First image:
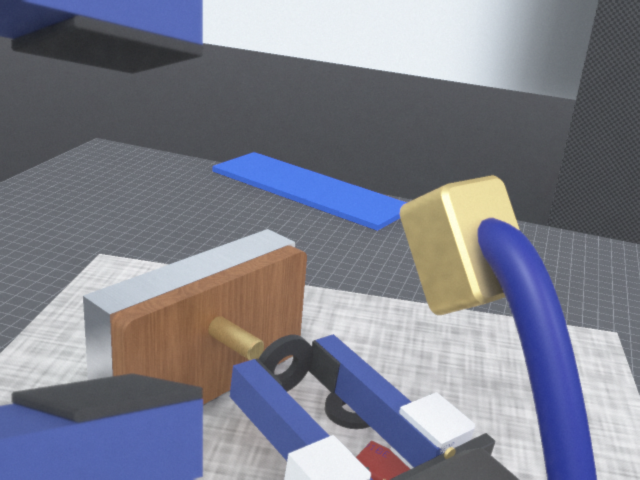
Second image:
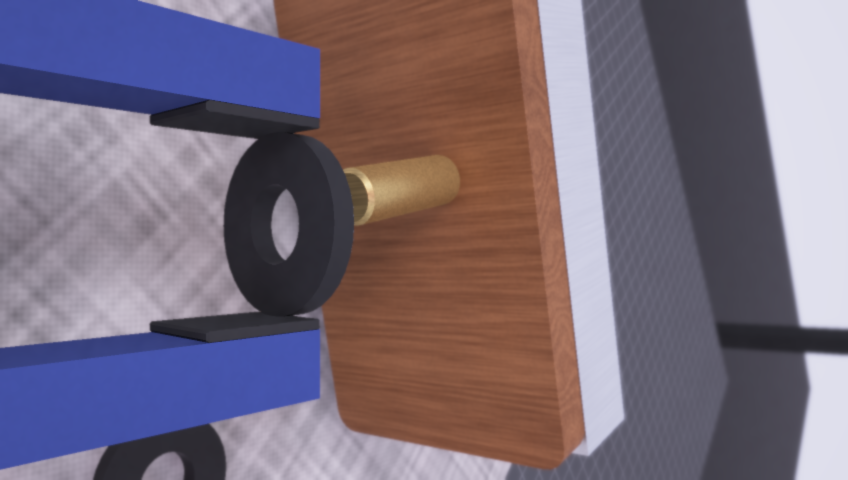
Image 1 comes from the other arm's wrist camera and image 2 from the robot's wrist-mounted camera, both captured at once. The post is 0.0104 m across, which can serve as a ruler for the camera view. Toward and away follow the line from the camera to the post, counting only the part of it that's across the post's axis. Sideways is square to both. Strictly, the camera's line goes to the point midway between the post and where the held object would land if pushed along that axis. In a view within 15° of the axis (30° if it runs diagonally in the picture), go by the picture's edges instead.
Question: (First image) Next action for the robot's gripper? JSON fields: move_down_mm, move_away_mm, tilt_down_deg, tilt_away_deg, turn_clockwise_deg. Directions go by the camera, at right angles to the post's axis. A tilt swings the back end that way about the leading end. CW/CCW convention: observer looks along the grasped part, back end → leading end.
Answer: {"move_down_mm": 1.3, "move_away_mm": -2.5, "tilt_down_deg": -10, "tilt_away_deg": 5, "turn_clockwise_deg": 0}
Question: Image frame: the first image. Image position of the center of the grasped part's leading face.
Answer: (281,362)
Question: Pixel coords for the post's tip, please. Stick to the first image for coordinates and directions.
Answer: (256,350)
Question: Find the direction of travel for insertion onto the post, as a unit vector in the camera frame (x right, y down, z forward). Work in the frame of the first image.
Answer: [-0.74, -0.34, 0.58]
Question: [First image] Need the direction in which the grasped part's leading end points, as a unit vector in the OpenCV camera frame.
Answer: [-0.60, -0.44, 0.67]
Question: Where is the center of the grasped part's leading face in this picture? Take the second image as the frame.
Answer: (294,224)
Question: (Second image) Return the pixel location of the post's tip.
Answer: (349,197)
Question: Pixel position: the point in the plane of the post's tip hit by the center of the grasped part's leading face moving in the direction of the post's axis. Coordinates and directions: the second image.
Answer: (348,212)
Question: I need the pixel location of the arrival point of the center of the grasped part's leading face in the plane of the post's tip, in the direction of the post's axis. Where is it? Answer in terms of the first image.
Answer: (261,350)
